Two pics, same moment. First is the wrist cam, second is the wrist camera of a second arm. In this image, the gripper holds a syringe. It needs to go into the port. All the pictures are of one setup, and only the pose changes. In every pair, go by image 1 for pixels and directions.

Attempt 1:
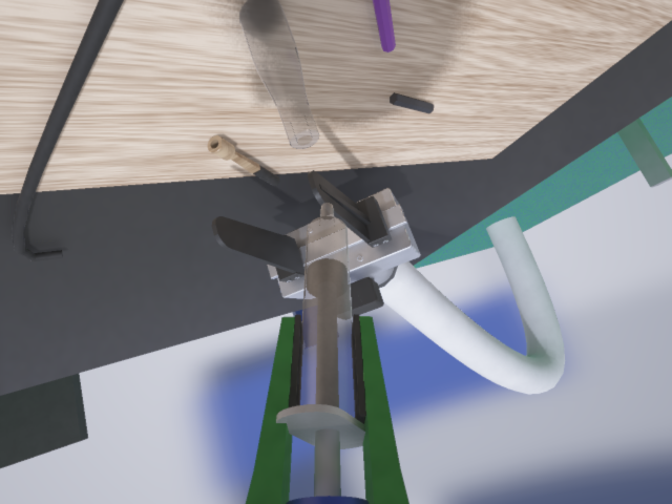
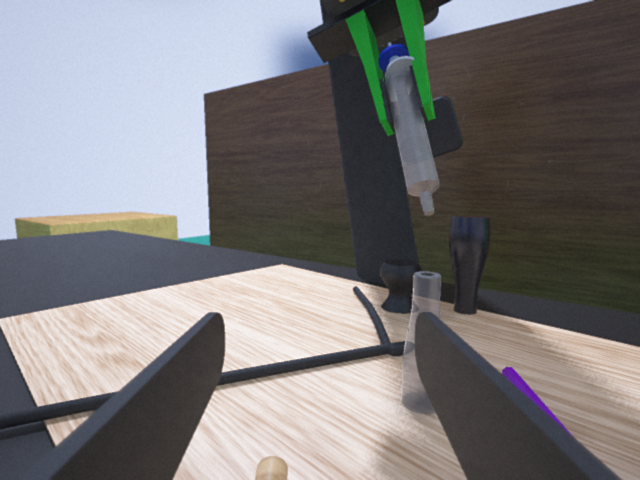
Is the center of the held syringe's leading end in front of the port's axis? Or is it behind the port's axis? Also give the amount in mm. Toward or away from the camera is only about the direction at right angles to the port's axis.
Behind, 2.3 mm

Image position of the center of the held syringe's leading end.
(327, 207)

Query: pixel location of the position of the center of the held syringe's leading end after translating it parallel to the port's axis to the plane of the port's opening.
(305, 143)

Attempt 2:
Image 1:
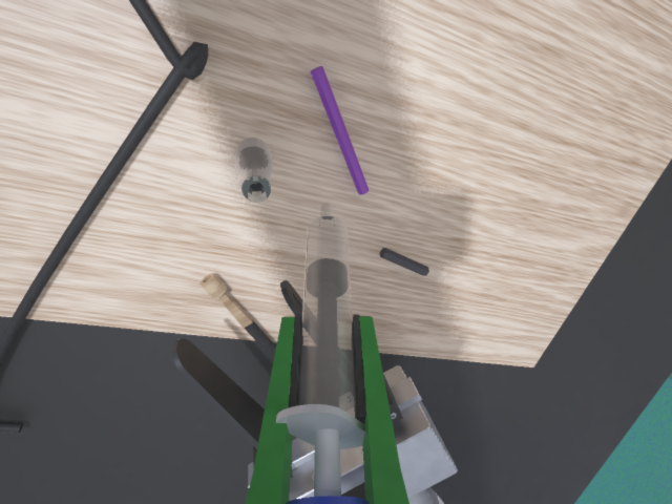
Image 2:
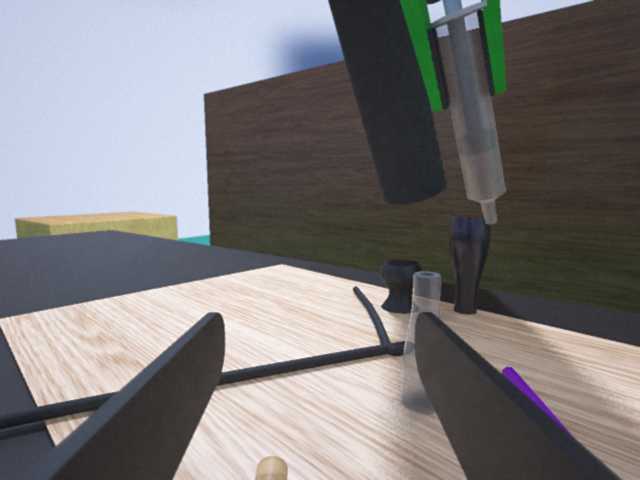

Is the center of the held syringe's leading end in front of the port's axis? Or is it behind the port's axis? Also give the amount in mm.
Behind, 6.8 mm

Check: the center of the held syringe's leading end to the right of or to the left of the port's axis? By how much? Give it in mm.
Right, 23.9 mm

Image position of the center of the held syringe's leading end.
(327, 207)

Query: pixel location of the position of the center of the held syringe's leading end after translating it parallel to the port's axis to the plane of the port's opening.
(315, 186)
